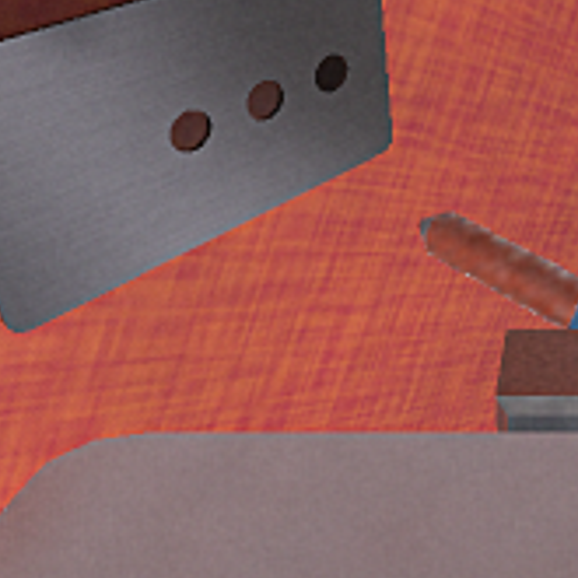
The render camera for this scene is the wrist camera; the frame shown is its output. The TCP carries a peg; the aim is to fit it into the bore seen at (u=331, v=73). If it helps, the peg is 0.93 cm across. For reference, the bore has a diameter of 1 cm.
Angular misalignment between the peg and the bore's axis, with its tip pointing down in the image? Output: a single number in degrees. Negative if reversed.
1
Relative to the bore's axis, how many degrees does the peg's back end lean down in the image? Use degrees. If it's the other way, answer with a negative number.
-1
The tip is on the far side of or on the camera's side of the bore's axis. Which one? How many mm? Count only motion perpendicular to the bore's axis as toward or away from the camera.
camera's side, 22.0 mm
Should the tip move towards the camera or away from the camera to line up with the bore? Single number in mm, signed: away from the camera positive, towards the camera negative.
22.0
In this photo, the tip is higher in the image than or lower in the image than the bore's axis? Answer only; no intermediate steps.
lower
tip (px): (422, 223)
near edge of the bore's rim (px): (318, 65)
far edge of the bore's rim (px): (344, 80)
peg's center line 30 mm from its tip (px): (541, 286)
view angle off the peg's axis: 51°
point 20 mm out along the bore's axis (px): (387, 100)
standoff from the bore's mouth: 63.0 mm
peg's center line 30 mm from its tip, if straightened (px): (541, 289)
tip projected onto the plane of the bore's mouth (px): (225, 113)
